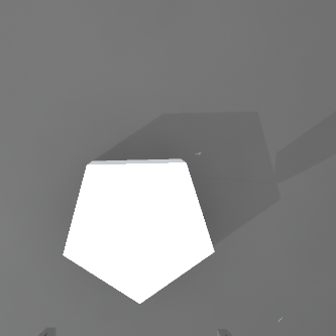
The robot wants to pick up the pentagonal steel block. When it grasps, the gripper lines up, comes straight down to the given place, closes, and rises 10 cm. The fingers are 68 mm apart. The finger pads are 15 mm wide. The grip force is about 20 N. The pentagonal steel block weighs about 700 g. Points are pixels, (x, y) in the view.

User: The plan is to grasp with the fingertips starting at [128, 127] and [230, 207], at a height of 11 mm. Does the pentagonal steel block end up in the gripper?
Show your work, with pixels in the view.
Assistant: Way in: clear.
The fingers overlap it by 11 mm from their tips.
They meet a corner or a slope.
That's too steep for friction to hold.
Answer: No
